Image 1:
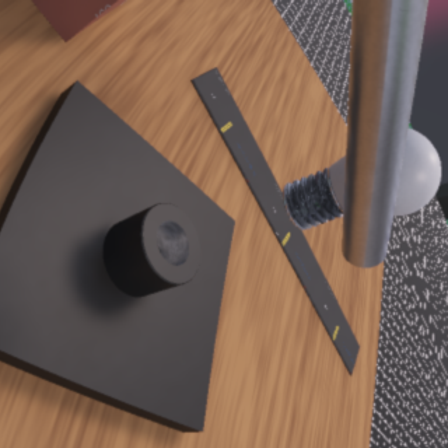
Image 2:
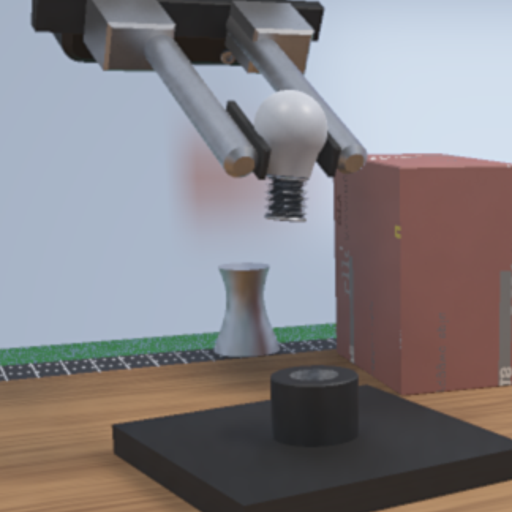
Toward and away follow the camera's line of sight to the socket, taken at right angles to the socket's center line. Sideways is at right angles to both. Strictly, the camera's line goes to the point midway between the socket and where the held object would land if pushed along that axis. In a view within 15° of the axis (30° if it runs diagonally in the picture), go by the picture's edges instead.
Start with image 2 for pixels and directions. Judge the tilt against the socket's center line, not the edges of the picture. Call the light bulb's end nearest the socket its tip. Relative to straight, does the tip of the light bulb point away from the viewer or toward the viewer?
toward
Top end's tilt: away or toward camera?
away
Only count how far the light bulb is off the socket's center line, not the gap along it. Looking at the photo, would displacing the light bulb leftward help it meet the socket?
No
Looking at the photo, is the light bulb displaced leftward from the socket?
Yes
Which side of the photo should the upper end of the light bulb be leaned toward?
The left.
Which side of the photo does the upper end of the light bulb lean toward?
The right.
